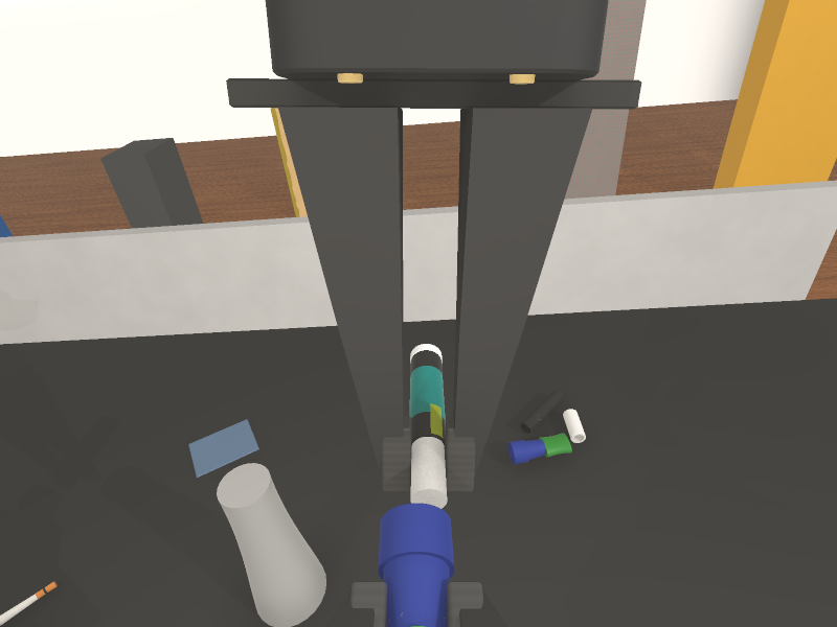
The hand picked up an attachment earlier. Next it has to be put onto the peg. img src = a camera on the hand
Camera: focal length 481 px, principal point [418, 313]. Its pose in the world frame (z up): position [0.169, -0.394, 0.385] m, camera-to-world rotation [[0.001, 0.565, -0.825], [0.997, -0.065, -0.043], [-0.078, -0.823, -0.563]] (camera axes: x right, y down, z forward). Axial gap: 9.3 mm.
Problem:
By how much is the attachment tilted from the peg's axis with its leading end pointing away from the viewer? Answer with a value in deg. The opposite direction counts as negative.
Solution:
-3
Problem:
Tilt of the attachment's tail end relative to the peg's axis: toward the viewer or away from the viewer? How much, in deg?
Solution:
3 degrees away
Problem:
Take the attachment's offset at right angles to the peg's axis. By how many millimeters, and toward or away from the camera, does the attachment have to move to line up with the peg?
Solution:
3.3 mm away from the camera.
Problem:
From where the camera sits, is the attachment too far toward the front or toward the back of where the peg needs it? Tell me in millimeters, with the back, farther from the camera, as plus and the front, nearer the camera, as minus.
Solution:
-3.3 mm
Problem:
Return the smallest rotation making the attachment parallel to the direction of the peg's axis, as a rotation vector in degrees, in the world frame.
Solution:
[0, -3, -1]
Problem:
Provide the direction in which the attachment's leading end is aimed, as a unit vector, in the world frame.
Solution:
[-1.00, -0.02, 0.03]
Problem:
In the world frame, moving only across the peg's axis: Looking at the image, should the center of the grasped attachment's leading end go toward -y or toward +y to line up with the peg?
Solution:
+y
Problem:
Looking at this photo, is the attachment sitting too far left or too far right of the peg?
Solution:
It's sitting too far left.
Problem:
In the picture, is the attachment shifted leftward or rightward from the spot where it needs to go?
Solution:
It's shifted leftward.
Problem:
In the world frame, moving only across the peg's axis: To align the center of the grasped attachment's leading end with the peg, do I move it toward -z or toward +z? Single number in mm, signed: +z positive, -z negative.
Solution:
-3.6
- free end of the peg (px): [428, 500]
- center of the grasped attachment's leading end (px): [415, 522]
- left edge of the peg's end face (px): [410, 500]
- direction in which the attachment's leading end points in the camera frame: [-0.02, -0.59, 0.81]
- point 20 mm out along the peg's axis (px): [430, 567]
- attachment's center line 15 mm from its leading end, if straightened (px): [415, 577]
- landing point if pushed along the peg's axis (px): [415, 493]
